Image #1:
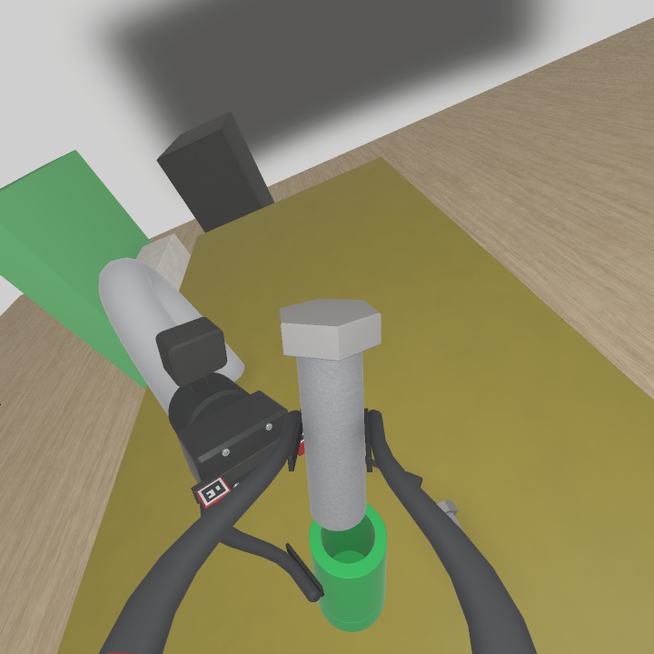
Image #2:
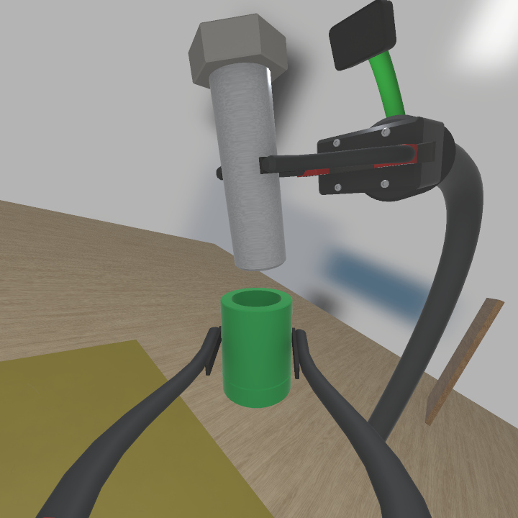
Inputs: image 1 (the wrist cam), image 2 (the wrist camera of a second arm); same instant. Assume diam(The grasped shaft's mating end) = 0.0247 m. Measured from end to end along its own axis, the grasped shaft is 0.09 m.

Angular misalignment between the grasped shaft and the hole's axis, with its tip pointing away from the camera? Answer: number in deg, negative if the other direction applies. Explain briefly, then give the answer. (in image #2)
If it were straight, the grasped shaft would be seen about 79° from end-on
It's seen about 73° from end-on
Its rear end leans 79 - 73 = 6° closer to the camera, so its tip points farther from the camera
=> 6
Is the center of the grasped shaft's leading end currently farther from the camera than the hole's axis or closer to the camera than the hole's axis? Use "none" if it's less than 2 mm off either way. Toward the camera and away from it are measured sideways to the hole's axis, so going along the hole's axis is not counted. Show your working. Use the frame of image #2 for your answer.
Image #2: tip at (260, 263), hole at (256, 297)
Image #1: tip at (338, 507), hole at (347, 533)
Let g be the gap along the axis, d the offset away from image #2's camera, and s the offset to the right in image #2
s ≈ 2.2 mm
In image #2 it looks 16.2 mm out along the axis: 0.95 g + 0.32 d = 16.2
In image #1 it looks 9.5 mm out along the axis: 0.51 g - 0.61 d - 0.6 s = 9.5
Solving: g = 18.0 mm, d = -2.7 mm
=> Closer
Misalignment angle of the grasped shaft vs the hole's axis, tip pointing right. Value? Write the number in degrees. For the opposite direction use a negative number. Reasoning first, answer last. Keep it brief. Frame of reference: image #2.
Tip at (260, 263)
50 mm back along its center line: (248, 153)
If it were straight, that would be at (260, 154)
The difference has a component of 12.1 px left
At about 2.27 px/mm, that's 12.1 / 2.27 = 5.3 mm
Its rear end leans asin(5.3 / 50) = 6° that way, so its tip points right
=> 6
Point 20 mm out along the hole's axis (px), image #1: (346, 505)
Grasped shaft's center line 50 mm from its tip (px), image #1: (332, 409)
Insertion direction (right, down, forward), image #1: [0.06, 0.90, 0.44]
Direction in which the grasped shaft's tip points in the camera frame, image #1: [0.05, 0.95, 0.30]
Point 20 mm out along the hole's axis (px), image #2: (256, 258)
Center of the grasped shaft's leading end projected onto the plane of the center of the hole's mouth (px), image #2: (260, 299)
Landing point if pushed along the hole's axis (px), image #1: (340, 532)
